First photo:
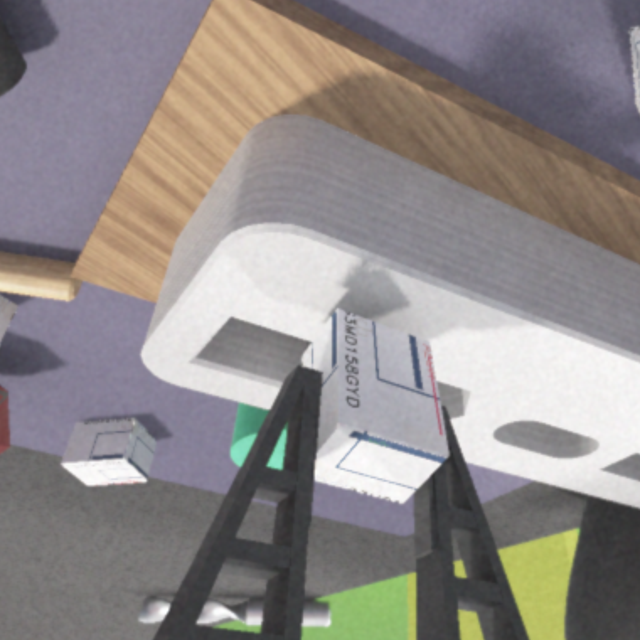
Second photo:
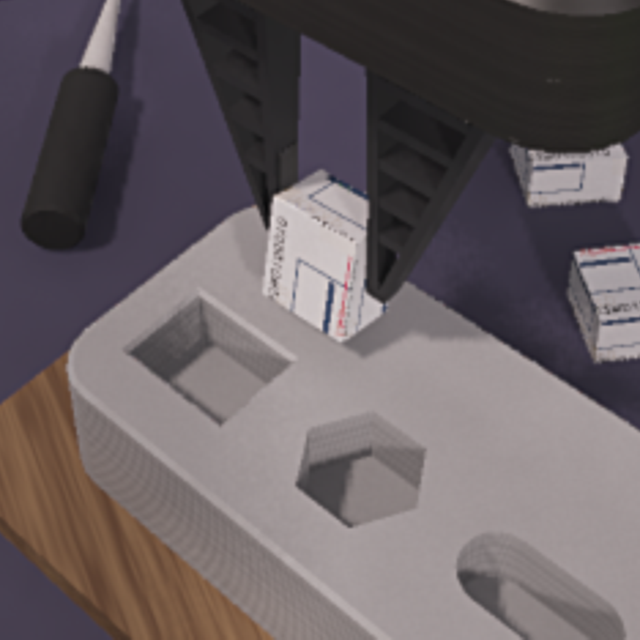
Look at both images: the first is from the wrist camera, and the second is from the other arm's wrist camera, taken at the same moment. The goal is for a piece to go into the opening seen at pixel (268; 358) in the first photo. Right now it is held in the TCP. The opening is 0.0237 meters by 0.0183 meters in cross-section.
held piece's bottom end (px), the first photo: (365,348)
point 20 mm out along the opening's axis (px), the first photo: (252,467)
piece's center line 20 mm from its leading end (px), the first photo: (372,454)
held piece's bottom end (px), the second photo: (324,303)
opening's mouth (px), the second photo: (209,354)
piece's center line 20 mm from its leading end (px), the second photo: (336,213)
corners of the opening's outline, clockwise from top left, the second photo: (128,349), (198,292), (291,358), (221,421)
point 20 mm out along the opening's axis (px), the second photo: (204,278)
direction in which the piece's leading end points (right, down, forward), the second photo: [-0.09, 0.90, 0.44]
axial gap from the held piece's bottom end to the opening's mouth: 4.3 mm
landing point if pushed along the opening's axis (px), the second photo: (324,318)
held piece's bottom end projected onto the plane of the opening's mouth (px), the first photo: (366,326)
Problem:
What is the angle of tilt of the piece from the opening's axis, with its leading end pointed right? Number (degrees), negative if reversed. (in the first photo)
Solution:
-3
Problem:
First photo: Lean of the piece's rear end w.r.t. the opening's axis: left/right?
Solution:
right
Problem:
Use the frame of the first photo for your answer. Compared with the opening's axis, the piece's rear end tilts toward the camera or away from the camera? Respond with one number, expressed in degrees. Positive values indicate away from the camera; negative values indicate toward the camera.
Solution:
-12
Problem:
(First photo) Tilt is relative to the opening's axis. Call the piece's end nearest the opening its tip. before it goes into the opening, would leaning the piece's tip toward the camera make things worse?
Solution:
no
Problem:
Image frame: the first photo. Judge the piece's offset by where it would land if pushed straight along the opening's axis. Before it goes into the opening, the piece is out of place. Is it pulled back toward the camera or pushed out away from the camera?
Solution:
Pulled back
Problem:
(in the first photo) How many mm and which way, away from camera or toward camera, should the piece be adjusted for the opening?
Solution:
13.8 mm away from the camera.
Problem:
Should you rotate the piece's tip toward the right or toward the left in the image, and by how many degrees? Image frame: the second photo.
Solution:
Toward the right, 7°
